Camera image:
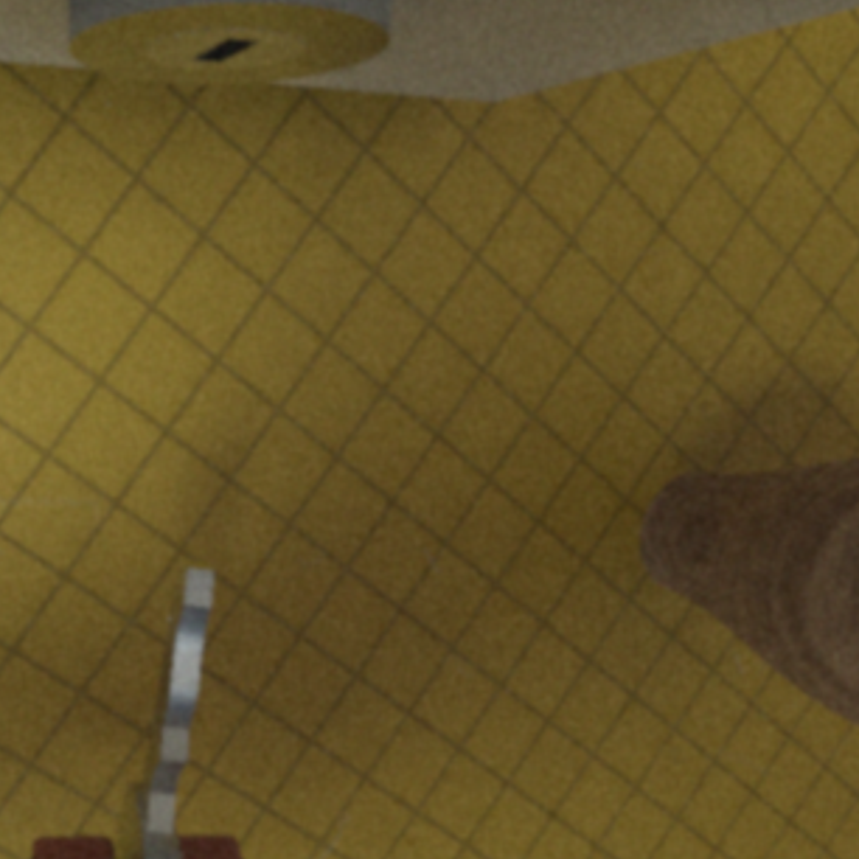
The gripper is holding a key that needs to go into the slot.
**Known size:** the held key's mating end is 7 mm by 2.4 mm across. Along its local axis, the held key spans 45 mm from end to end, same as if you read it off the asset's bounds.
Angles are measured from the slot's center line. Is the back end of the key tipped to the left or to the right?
left
